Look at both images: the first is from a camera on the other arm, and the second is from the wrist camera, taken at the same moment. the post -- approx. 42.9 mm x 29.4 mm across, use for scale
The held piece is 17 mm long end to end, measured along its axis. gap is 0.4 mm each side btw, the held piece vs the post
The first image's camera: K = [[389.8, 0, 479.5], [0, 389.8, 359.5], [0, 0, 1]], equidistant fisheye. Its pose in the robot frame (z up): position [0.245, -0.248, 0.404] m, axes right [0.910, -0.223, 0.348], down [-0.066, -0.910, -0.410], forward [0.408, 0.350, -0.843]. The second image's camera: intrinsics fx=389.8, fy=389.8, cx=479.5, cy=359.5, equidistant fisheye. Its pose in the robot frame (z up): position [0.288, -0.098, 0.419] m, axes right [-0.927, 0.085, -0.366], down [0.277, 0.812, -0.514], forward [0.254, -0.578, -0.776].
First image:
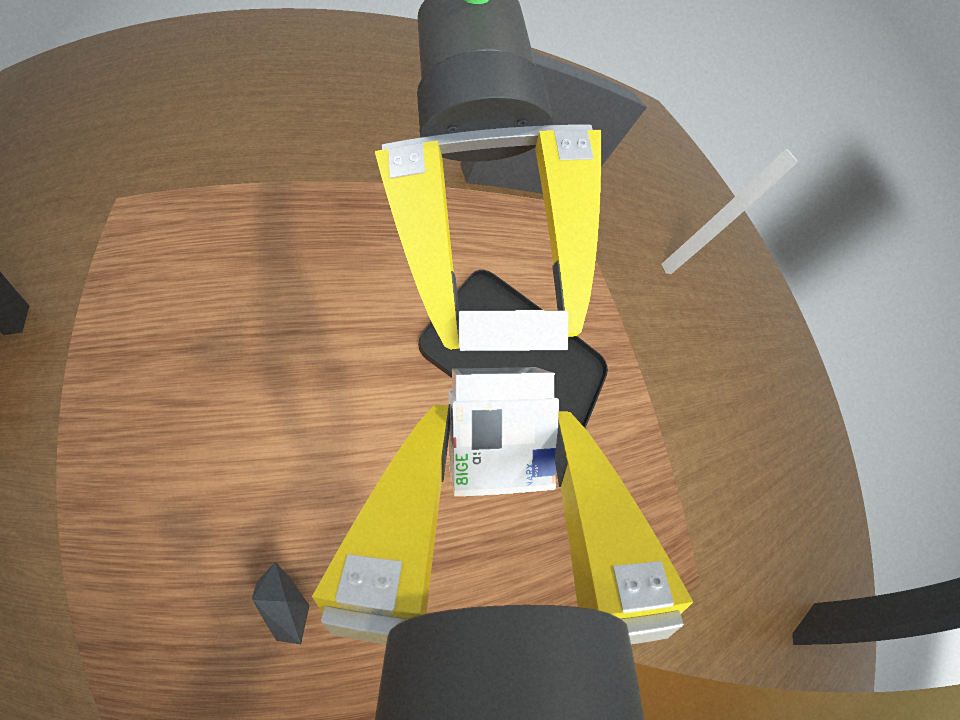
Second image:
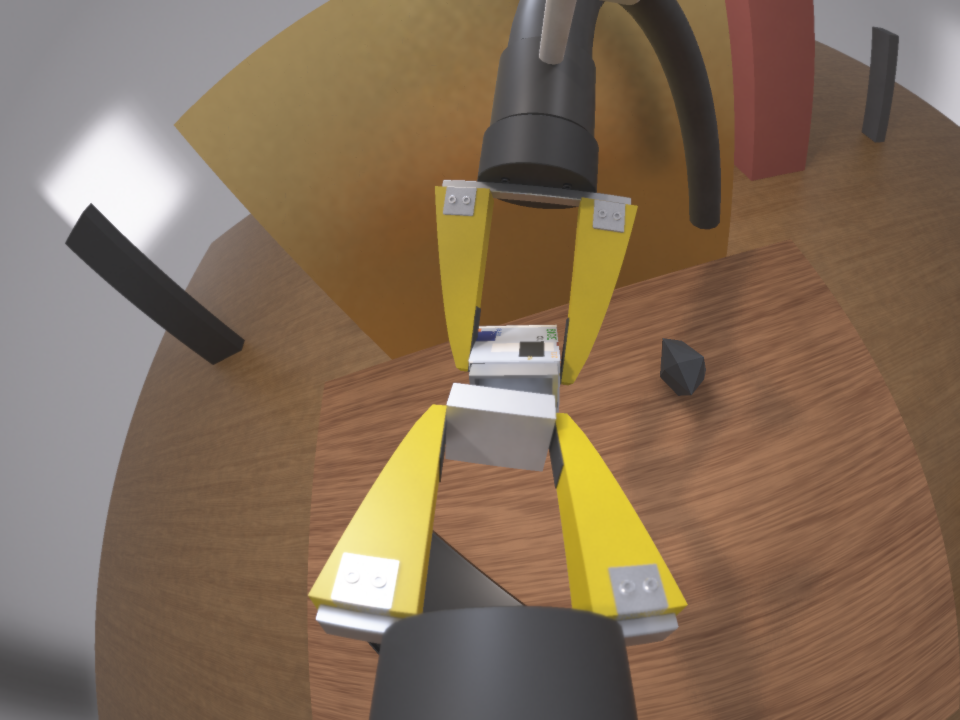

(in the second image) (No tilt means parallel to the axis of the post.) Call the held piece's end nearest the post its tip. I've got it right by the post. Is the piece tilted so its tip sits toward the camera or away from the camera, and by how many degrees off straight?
Tip toward the camera, 2°

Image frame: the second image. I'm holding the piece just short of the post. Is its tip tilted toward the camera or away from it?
Toward the camera.

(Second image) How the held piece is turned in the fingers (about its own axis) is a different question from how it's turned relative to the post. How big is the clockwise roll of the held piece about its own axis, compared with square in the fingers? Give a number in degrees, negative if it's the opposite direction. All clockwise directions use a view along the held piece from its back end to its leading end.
0

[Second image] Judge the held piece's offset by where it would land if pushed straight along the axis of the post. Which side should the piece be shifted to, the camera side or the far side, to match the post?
The camera side, 4 mm.

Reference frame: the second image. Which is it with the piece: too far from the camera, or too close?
Too far from the camera, 4 mm.

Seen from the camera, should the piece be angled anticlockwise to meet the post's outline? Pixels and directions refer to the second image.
Yes

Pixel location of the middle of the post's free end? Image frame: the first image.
(500, 370)

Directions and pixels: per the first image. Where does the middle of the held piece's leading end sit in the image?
(511, 349)

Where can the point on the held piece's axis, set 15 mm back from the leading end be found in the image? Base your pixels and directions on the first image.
(511, 318)

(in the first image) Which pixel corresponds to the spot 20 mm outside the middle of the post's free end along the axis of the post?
(500, 327)

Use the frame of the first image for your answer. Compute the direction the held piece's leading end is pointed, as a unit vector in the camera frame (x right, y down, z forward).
[0.01, 1.00, 0.04]

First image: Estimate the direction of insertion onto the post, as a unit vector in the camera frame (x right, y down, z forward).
[0.00, 1.00, 0.07]

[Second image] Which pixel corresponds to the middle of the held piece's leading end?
(500, 416)

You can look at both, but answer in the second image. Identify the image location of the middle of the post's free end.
(514, 400)

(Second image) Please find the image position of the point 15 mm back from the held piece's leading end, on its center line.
(497, 437)

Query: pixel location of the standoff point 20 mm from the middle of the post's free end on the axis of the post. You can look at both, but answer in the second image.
(511, 425)

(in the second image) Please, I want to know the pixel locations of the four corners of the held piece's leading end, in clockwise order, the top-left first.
(453, 382), (554, 395), (542, 447), (451, 435)

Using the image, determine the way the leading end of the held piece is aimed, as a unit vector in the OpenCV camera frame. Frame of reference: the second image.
[0.12, -0.52, 0.85]

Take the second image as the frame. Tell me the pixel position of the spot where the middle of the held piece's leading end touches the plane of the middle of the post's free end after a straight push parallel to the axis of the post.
(502, 405)

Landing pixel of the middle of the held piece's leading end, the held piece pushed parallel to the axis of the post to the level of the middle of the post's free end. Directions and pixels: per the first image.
(511, 369)
